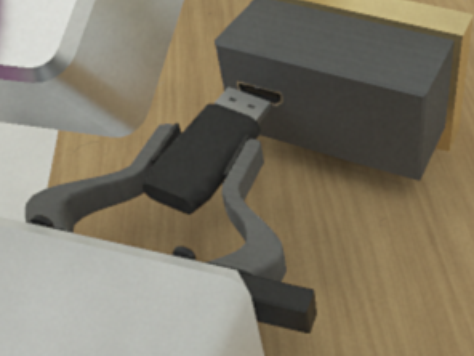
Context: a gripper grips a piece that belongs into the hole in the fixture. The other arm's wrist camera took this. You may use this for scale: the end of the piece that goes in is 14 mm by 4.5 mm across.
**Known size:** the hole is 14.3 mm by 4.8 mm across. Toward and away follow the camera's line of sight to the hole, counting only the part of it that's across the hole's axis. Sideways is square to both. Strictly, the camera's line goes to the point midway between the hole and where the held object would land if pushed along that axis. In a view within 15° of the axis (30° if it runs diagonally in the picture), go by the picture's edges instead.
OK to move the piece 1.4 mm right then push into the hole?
No. Swing the piece's back end 2° toward the camera, pivoting on its tip. Roll it 5° counterclockwise, as seen from its back end. Then make that move, and push it straight in.
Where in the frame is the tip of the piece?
(249,99)
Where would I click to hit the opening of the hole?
(260,94)
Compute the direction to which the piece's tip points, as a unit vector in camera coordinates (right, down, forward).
[0.39, -0.65, 0.65]
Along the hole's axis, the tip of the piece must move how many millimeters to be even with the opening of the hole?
4.2 mm
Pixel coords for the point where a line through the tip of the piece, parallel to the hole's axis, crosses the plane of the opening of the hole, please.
(256,91)
